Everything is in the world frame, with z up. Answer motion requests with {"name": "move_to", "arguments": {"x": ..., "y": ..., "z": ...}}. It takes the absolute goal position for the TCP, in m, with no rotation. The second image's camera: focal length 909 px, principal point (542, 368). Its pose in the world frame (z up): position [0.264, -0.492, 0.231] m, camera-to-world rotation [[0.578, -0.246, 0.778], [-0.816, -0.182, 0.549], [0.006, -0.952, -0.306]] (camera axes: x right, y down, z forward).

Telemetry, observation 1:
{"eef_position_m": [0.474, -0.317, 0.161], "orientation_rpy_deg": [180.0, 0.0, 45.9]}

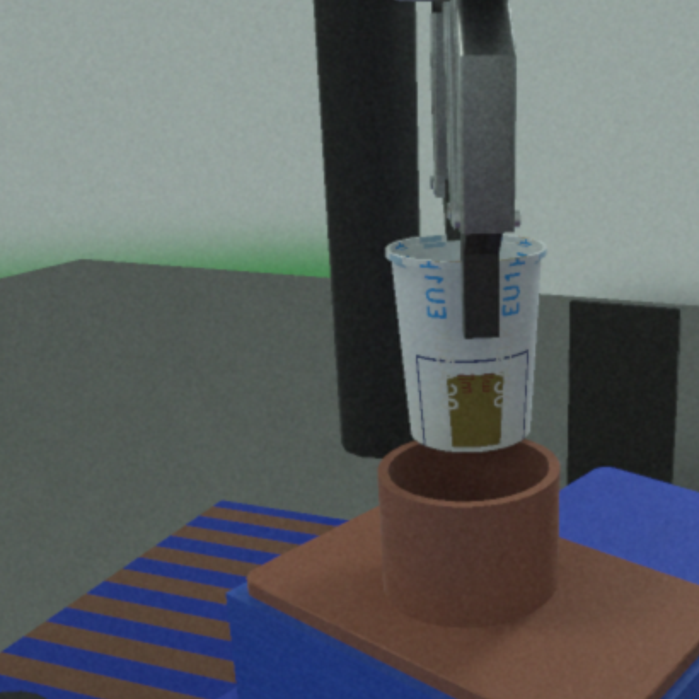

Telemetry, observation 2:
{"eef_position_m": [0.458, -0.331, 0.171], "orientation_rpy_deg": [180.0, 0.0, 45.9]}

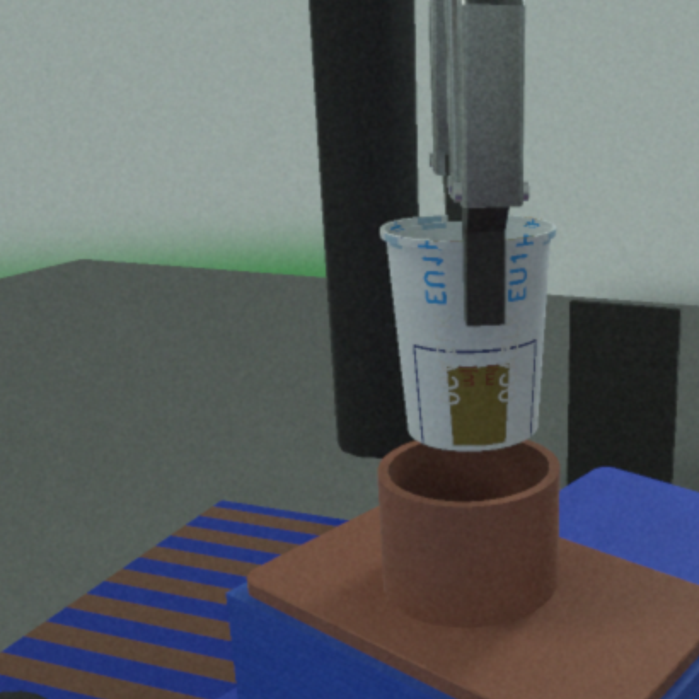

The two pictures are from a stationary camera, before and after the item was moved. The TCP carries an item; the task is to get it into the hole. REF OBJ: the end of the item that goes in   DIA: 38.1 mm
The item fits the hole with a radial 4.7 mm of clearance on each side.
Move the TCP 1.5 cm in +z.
{"name": "move_to", "arguments": {"x": 0.458, "y": -0.331, "z": 0.186}}
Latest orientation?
[180.0, 0.0, 45.9]
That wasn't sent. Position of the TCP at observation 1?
[0.474, -0.317, 0.161]
